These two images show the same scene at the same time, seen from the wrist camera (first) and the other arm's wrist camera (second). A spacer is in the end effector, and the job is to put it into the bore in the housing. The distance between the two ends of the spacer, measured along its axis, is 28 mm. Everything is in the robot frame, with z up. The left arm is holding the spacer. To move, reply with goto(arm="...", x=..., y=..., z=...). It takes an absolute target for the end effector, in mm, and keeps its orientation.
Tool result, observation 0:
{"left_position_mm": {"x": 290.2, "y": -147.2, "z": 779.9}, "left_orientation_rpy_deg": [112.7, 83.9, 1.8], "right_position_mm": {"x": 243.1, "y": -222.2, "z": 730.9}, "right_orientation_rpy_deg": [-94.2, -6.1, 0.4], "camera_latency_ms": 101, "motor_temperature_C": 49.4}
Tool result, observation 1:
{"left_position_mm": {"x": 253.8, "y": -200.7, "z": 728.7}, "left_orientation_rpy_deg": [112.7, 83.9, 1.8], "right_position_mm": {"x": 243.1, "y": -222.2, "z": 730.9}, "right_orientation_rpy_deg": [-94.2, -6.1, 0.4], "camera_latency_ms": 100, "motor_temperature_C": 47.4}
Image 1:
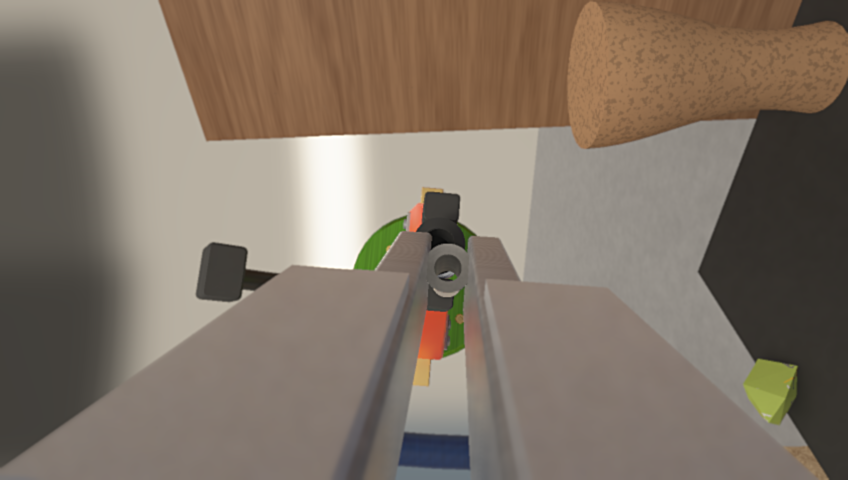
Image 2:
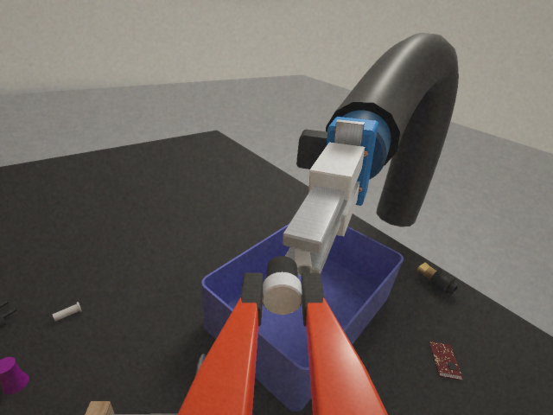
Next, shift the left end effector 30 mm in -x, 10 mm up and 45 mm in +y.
goto(arm="left", x=223.8, y=-155.7, z=738.7)
